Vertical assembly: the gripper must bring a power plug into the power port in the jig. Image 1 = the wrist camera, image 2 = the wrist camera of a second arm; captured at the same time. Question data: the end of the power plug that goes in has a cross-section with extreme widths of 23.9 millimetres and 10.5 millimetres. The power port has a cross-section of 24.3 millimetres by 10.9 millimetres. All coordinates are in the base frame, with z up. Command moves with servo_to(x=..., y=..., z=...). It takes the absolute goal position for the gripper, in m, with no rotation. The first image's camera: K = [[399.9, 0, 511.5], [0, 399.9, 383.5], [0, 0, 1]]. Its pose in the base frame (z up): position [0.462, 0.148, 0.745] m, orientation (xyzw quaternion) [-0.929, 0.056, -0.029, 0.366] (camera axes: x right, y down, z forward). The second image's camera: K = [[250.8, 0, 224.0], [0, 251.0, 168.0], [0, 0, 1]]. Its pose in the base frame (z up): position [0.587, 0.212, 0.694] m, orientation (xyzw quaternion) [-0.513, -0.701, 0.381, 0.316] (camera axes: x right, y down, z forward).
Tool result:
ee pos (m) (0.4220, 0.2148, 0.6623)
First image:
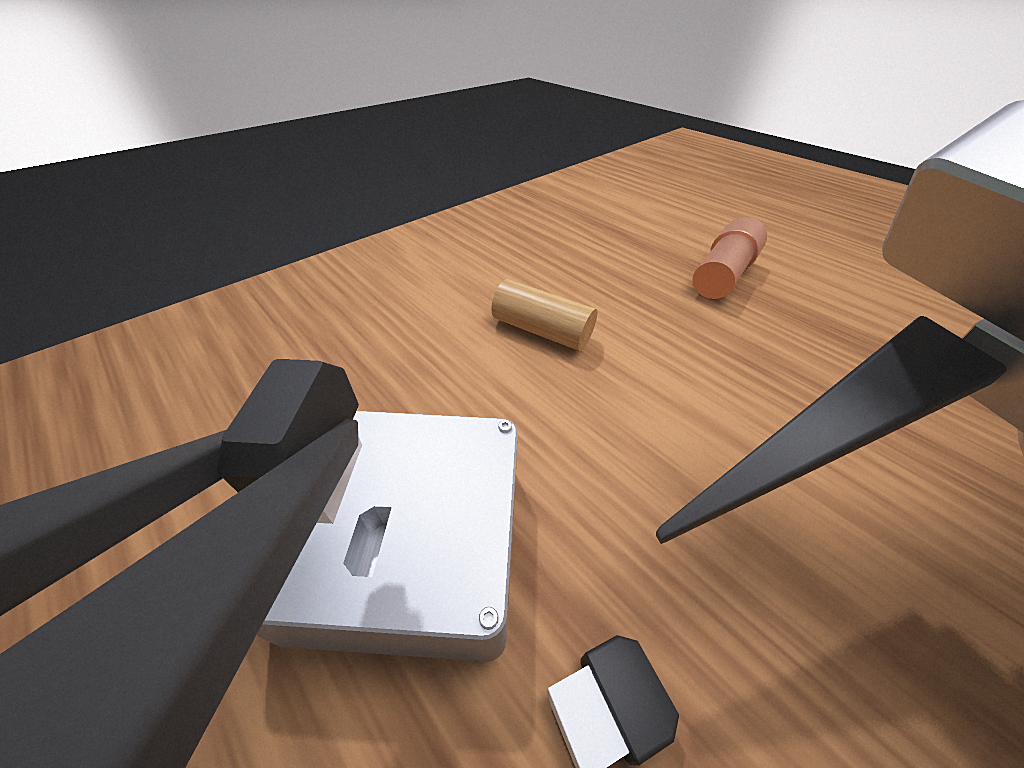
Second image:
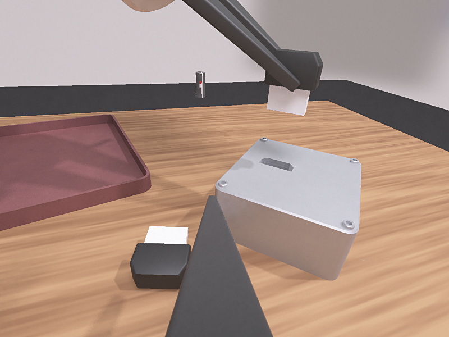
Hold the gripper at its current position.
servo_to(x=0.4220, y=0.2148, z=0.6623)
